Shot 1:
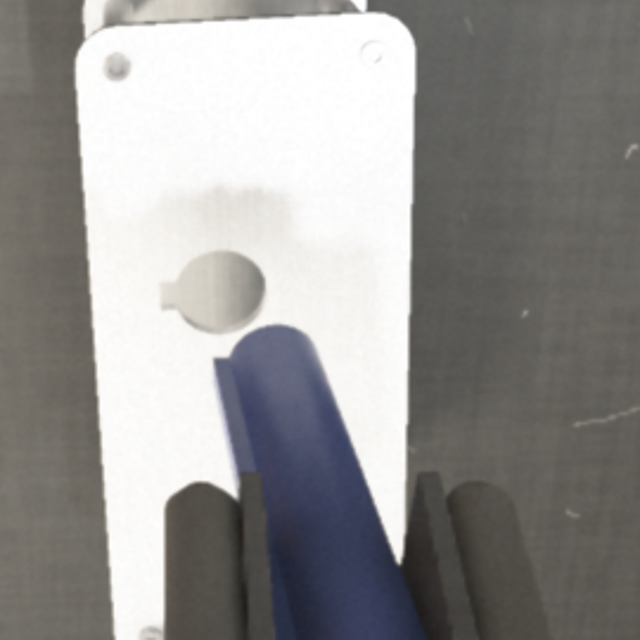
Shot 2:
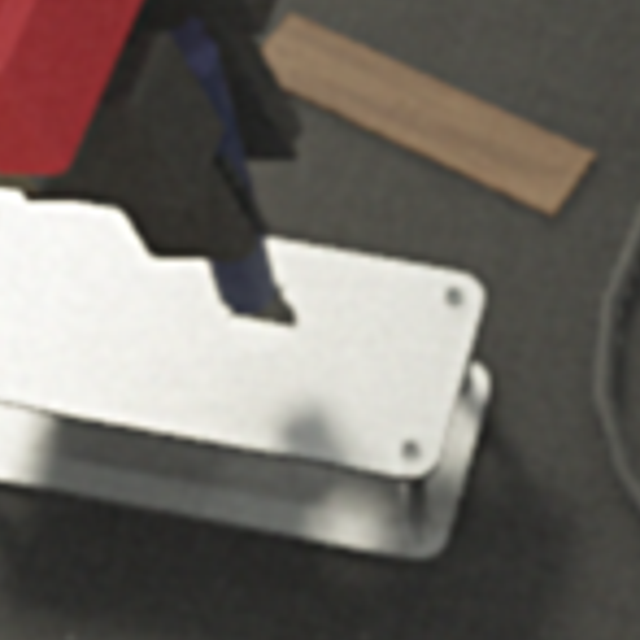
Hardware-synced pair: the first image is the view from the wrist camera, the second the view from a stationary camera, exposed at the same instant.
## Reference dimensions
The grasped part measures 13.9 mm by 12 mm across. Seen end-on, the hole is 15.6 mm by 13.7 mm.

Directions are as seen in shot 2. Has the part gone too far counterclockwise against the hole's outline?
No
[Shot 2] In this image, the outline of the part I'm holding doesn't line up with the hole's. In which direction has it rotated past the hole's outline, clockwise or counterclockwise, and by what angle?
Clockwise, 3°.
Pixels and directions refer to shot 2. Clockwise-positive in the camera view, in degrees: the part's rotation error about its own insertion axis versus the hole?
3°
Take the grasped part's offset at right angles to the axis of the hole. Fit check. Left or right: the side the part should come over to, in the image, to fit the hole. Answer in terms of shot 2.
Right
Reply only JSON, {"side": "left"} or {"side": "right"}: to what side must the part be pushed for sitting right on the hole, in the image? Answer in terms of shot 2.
{"side": "right"}
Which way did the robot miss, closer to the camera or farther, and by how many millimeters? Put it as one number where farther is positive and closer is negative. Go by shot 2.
-5 mm
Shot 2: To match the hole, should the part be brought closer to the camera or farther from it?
Farther
